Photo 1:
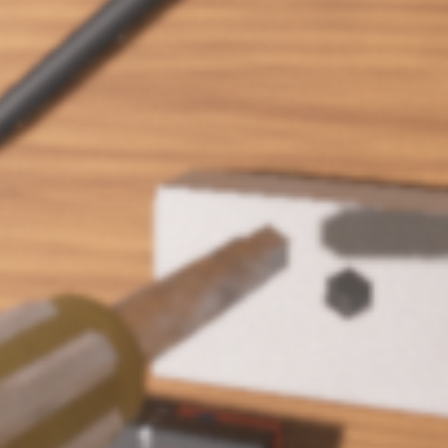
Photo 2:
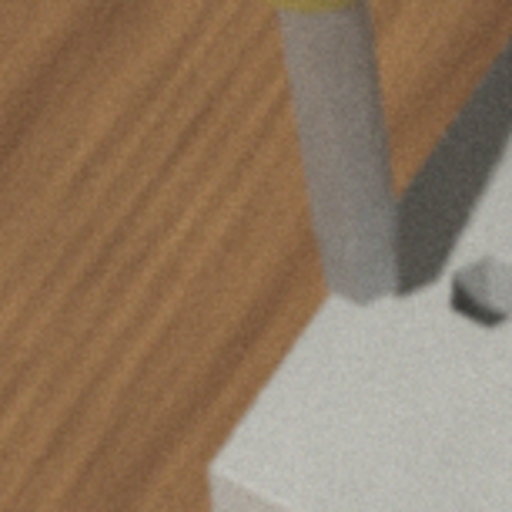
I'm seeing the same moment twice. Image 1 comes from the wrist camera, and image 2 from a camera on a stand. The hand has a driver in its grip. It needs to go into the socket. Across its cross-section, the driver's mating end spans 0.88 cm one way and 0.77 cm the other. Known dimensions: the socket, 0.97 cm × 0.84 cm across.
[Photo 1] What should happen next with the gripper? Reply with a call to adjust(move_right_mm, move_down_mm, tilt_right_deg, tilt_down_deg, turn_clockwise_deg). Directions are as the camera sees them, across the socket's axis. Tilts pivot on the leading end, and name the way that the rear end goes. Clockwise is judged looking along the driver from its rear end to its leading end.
adjust(11.5, 8.8, 5, 1, 0)
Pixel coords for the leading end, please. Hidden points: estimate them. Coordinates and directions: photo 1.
[268, 249]
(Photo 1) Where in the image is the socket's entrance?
[348, 293]
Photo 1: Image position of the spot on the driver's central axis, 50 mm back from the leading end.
[132, 334]
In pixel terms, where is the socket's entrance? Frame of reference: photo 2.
[489, 291]
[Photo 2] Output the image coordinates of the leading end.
[363, 273]
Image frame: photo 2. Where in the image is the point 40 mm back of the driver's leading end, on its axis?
[333, 72]
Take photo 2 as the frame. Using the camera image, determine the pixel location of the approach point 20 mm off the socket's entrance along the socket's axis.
[490, 187]
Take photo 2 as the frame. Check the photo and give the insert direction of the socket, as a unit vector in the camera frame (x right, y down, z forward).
[-0.02, 0.45, 0.90]
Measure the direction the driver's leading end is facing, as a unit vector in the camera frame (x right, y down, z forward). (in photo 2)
[0.03, 0.38, 0.92]
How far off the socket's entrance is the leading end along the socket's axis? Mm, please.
11.6 mm
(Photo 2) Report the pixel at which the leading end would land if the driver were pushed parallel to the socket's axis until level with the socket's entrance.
[365, 332]
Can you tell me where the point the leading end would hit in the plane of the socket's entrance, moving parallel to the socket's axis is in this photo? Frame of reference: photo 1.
[285, 233]
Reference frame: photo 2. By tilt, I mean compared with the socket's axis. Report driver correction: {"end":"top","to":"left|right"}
{"end":"top","to":"right"}
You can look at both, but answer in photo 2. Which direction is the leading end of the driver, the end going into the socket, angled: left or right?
right
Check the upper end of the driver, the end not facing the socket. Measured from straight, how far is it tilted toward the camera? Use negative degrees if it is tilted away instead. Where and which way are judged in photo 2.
4°
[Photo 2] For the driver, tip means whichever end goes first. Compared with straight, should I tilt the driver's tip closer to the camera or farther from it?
Closer to the camera.
